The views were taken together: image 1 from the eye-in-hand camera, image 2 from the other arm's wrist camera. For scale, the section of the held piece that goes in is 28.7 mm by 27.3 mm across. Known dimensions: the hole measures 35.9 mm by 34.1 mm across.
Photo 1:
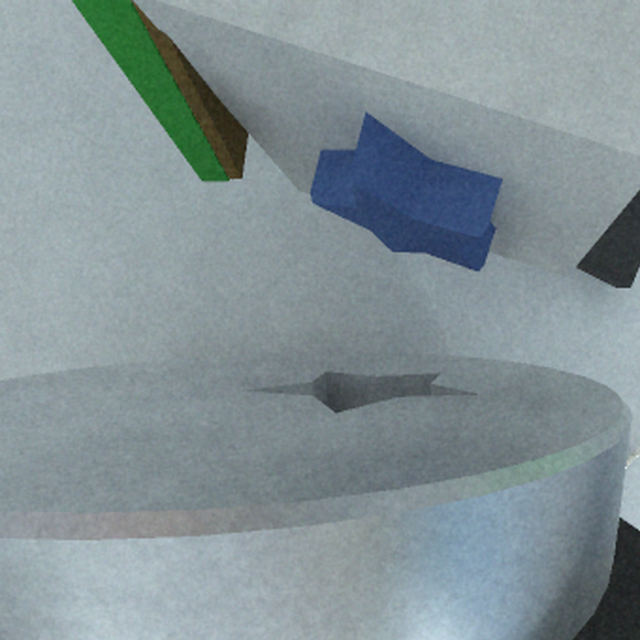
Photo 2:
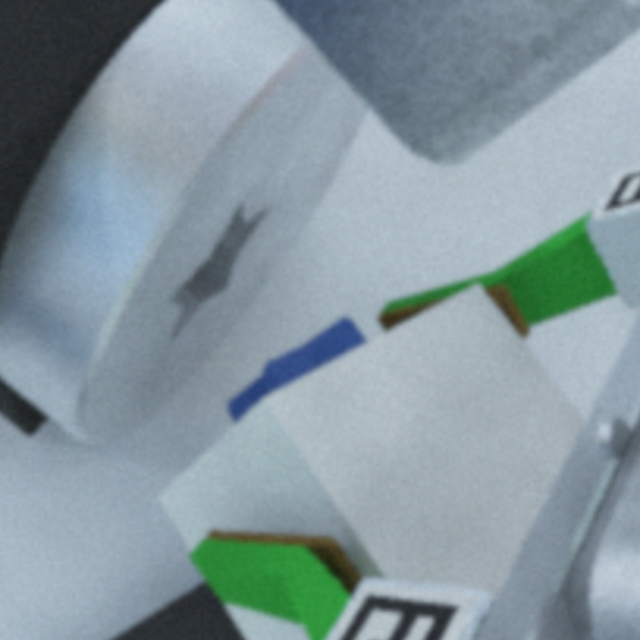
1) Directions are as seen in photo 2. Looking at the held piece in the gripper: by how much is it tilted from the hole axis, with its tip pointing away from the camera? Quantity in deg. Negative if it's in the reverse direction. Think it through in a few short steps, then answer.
If it were straight, the held piece would be seen about 85° from end-on
It's seen about 82° from end-on
Its tail end leans 85 - 82 = 3° nearer to the camera, so its tip points further from the camera
So: 3

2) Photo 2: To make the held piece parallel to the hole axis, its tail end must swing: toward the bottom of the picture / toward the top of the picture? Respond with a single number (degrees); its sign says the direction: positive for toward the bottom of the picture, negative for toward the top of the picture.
-19

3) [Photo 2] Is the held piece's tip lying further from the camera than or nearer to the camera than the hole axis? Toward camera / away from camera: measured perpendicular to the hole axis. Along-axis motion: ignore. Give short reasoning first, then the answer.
Photo 2: tip at (290, 360), hole at (215, 269)
Photo 1: tip at (404, 233), hole at (367, 386)
Let g be the gap along the axis, d the offset away from photo 2's camera, and s the offset downward in photo 2
s ≈ 5.9 mm
In photo 2 it looks 21.3 mm out along the axis: 0.97 g + 0.23 d = 21.3
In photo 1 it looks 6.4 mm across the axis (right is positive): -0.49 d + 0.87 s = 6.4
Solving: g = 22.6 mm, d = -2.6 mm
So: nearer

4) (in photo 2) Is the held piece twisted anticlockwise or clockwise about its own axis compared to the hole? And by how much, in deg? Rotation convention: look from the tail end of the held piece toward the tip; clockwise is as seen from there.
clockwise, 21 deg

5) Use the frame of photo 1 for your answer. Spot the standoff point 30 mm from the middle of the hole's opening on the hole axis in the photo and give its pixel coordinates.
(357, 171)

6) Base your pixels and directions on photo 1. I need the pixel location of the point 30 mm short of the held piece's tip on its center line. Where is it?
(467, 14)

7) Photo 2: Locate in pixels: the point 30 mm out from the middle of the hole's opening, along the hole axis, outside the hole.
(342, 359)

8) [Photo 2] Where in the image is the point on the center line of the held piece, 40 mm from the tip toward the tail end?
(418, 545)

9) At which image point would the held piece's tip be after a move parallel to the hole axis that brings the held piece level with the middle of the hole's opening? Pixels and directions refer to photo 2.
(195, 292)

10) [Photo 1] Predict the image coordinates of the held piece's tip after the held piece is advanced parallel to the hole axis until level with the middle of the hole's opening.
(407, 384)
